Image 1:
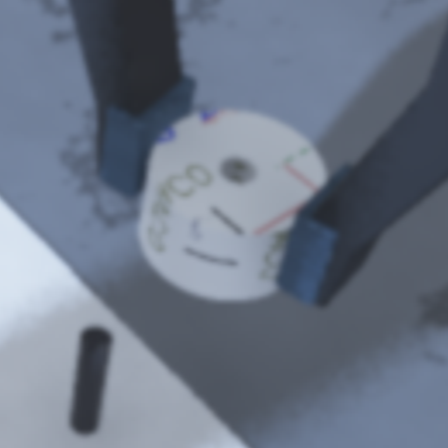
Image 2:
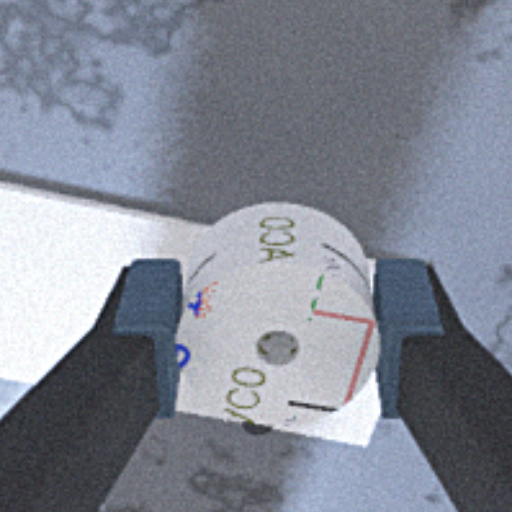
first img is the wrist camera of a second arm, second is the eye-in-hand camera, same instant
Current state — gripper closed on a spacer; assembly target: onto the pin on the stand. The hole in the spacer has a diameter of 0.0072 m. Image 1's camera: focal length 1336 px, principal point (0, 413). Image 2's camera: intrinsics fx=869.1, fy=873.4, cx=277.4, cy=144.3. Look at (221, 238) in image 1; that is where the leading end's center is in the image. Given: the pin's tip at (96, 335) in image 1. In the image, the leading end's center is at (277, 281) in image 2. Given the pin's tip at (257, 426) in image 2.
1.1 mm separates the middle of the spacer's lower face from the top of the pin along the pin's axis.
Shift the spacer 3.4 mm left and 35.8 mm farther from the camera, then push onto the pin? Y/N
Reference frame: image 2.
Yes. It's already straight, so go ahead.
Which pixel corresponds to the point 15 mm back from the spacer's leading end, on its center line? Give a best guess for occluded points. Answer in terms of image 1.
(234, 184)
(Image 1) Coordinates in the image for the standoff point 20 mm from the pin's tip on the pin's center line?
(106, 264)
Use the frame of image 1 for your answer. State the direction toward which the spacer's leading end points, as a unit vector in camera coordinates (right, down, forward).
[-0.03, 0.58, 0.81]
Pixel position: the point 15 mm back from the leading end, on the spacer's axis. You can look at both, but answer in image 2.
(277, 334)
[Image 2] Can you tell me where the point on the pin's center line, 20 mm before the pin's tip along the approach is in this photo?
(255, 508)
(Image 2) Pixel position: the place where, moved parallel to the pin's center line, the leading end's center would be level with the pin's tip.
(277, 277)
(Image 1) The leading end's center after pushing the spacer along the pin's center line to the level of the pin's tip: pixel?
(221, 241)
